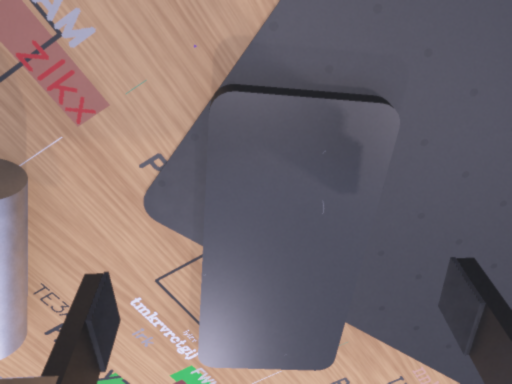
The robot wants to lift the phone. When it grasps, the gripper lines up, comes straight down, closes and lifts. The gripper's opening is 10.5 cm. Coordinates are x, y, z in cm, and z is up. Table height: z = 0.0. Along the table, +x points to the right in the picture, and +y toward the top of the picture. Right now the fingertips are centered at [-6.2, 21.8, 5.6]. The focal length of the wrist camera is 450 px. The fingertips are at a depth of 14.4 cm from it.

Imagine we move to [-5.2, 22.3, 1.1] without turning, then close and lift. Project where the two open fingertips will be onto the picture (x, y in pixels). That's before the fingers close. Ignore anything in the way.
[164, 206] and [425, 195]

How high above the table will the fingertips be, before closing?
1.1 cm

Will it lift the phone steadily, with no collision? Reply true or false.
false

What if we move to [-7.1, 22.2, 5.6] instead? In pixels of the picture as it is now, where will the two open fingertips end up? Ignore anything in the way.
[84, 288] and [417, 274]

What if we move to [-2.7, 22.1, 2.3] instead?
[226, 225] and [499, 214]

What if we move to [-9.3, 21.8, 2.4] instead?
[50, 238] and [329, 227]

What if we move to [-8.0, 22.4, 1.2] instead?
[92, 206] and [358, 195]
